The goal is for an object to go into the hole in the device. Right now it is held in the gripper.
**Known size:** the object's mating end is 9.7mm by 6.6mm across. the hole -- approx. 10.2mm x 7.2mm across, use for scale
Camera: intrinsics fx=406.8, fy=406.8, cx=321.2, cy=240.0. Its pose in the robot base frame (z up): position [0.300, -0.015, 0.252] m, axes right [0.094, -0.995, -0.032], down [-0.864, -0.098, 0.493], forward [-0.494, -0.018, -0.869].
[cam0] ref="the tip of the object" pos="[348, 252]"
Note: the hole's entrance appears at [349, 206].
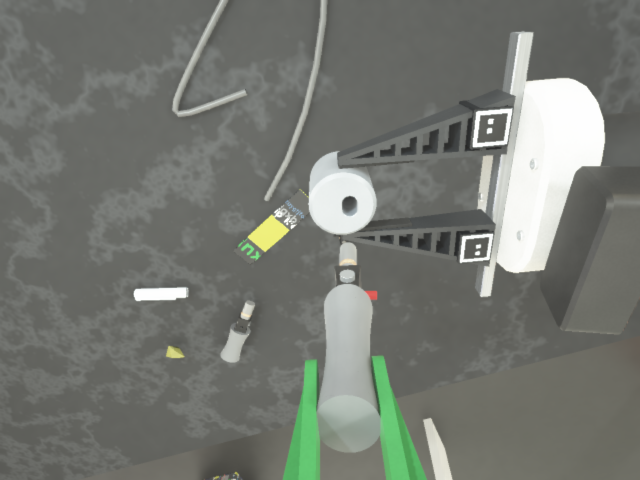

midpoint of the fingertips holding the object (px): [344, 363]
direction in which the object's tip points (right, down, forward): [0.06, -0.49, 0.87]
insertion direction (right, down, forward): [-0.01, -0.49, 0.87]
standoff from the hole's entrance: 29 mm
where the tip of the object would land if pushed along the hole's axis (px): [344, 220]
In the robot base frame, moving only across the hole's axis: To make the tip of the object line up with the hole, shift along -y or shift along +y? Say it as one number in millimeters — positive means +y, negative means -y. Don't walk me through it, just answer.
-2
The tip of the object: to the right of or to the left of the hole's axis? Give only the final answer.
left
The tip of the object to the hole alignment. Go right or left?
right
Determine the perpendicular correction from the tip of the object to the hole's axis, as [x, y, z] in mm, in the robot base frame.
[7.3, -1.7, -0.1]
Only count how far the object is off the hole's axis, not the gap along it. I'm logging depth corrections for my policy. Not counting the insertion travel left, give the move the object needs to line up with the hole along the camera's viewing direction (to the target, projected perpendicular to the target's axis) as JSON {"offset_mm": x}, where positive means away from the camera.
{"offset_mm": -7}
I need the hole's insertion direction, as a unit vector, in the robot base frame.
[-0.01, 0.04, -1.00]
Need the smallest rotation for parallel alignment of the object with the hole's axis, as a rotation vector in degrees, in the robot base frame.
[4, 1, 0]
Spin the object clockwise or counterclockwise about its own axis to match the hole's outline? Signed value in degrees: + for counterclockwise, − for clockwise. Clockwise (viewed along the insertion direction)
0
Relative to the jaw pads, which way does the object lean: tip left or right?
right
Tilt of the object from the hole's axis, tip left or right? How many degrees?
right, 4 degrees
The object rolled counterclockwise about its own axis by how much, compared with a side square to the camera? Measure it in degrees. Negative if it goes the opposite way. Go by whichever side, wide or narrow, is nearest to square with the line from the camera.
2
